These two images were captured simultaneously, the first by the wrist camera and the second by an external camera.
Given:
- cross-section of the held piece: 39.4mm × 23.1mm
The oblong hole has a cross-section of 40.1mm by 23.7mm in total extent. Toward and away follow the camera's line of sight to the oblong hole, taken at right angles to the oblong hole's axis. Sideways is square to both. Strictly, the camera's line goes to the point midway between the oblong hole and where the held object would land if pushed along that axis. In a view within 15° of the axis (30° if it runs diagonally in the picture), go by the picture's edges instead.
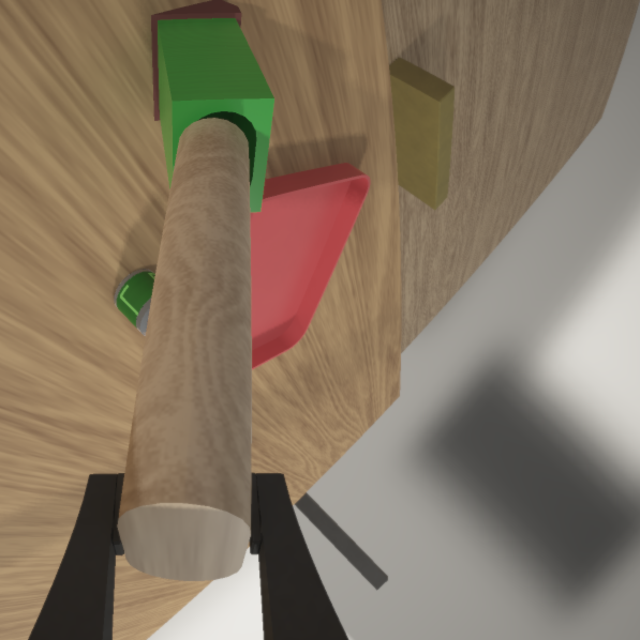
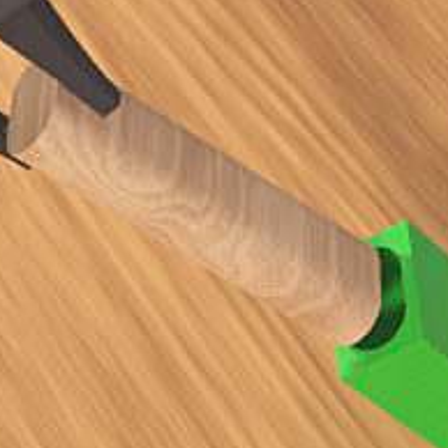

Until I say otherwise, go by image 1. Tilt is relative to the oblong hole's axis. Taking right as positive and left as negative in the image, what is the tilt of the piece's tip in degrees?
9°
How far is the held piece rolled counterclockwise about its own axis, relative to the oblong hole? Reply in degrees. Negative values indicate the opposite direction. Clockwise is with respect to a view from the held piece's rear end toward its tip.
0
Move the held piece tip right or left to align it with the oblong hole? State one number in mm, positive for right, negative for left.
+3.5
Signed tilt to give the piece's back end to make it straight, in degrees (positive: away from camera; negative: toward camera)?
+7°
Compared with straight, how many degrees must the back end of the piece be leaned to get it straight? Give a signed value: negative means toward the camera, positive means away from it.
+7°
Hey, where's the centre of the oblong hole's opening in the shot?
(220, 160)
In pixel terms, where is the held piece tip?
(212, 169)
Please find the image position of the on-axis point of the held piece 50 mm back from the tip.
(205, 264)
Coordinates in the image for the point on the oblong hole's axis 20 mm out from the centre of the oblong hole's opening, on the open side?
(229, 196)
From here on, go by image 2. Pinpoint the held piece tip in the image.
(355, 295)
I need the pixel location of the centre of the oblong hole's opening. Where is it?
(373, 298)
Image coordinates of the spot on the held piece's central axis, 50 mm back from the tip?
(240, 225)
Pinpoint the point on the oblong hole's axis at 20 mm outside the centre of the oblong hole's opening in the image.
(337, 270)
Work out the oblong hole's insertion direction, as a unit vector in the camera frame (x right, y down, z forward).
[0.54, 0.45, 0.71]
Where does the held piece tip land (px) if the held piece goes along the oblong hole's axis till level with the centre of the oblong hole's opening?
(364, 302)
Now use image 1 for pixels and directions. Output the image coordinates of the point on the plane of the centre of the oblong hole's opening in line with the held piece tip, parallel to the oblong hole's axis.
(210, 161)
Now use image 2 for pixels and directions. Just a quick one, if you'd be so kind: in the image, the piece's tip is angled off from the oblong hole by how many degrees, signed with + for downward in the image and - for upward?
-5°
